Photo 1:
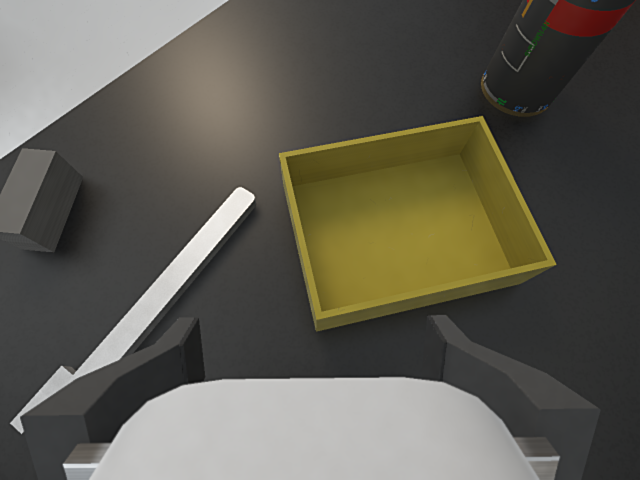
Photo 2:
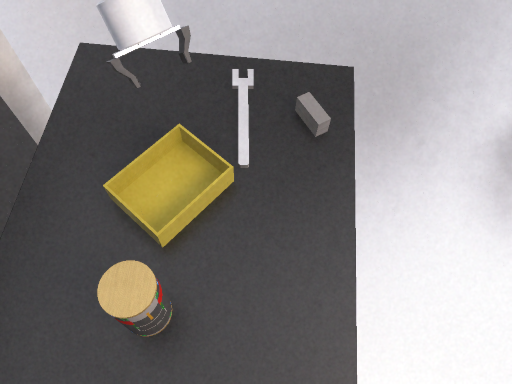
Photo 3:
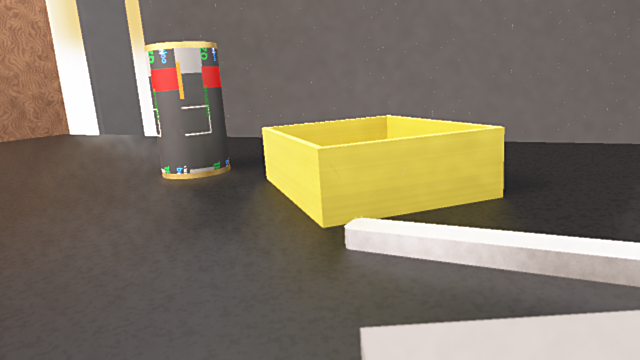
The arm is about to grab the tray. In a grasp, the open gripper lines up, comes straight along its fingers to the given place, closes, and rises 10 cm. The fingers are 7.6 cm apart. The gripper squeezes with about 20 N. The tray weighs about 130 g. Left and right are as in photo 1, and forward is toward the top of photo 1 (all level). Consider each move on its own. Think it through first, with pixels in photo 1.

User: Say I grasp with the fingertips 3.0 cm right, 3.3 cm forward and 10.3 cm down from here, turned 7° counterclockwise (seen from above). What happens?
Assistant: Open fingertips: [301, 319] and [419, 303]
Their height above the table: 3.0 cm
Way in: a finger hits the tray at [425, 294].
Answer: A finger hits the tray on the way in.

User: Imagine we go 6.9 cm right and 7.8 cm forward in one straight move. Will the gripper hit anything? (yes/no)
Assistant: Path of the gripper's tip: [313, 346] to [477, 158]
Height above the table: 13.3 cm to 13.3 cm
Nothing is in the way.
Answer: no
